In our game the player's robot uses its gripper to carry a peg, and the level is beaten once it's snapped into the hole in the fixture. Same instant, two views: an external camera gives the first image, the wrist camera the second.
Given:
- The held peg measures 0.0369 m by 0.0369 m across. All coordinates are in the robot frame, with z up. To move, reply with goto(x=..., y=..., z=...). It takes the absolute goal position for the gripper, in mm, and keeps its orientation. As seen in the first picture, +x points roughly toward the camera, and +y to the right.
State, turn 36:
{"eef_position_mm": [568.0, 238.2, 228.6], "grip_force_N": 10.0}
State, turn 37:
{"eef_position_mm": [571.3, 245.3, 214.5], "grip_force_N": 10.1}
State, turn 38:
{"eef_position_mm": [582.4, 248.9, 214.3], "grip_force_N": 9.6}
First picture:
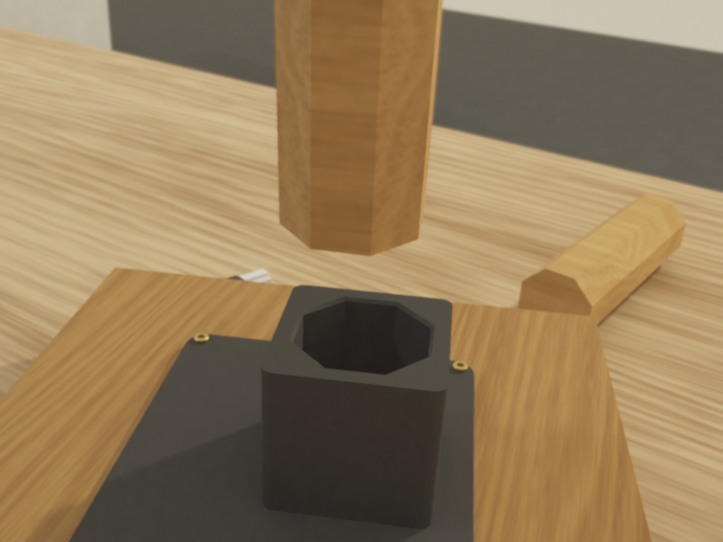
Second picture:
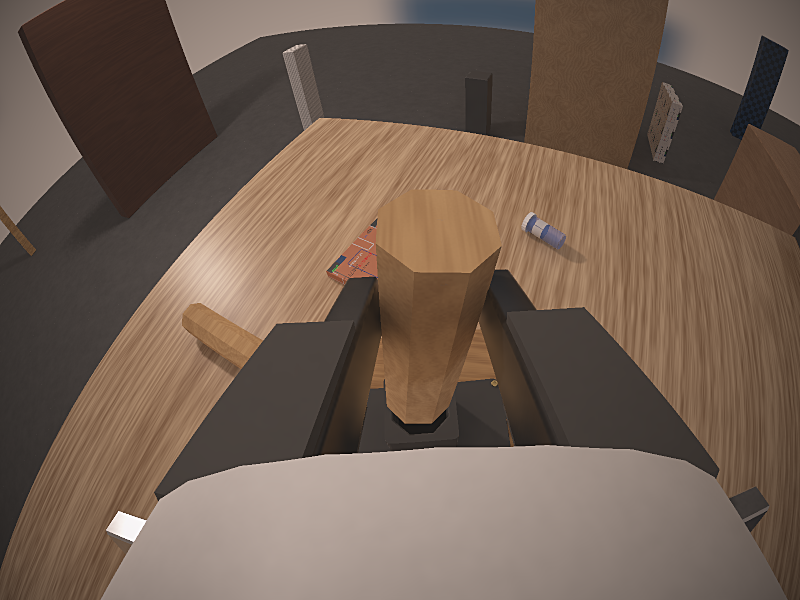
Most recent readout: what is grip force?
9.6 N

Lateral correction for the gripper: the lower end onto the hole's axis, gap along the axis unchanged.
goto(x=582.6, y=253.6, z=214.3)

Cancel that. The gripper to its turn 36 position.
goto(x=568.0, y=238.2, z=228.6)
